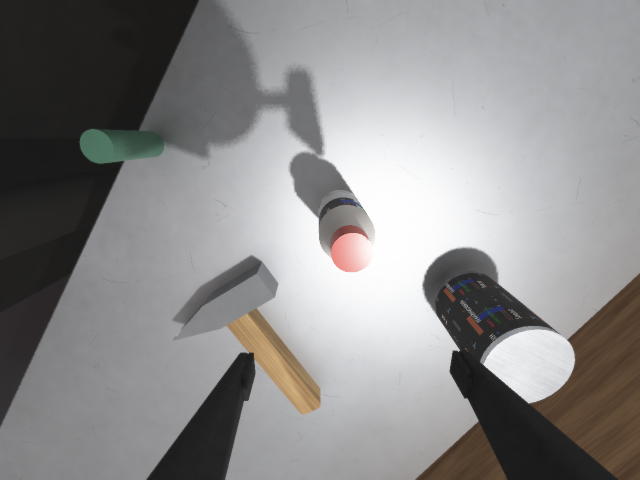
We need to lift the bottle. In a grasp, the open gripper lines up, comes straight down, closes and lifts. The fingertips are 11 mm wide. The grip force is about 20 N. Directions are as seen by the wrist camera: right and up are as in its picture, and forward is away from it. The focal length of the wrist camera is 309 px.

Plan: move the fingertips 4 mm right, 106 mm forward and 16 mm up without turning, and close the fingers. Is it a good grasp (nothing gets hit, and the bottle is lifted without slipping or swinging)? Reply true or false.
false

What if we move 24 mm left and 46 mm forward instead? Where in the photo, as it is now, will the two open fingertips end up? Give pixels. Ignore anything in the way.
(228, 330) and (372, 328)
